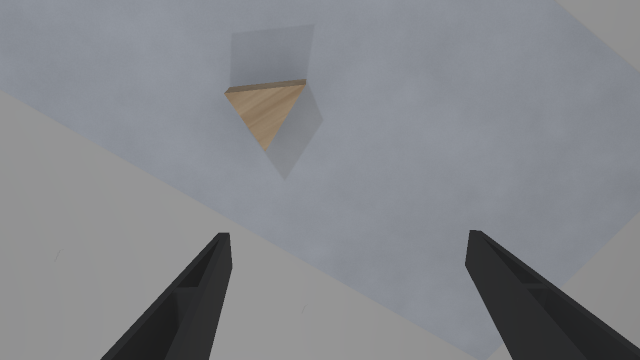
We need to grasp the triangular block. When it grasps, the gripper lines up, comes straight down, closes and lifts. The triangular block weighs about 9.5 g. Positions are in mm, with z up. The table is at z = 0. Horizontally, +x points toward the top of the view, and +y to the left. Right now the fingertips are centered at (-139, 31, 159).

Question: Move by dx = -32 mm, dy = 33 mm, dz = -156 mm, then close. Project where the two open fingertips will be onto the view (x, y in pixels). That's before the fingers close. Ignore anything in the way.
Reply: (223, 165) and (327, 164)

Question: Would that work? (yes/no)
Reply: no

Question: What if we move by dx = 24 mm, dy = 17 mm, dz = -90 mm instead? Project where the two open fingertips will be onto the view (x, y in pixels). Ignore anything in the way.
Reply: (223, 97) and (370, 96)

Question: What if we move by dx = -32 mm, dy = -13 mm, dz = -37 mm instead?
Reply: (287, 271) and (458, 269)
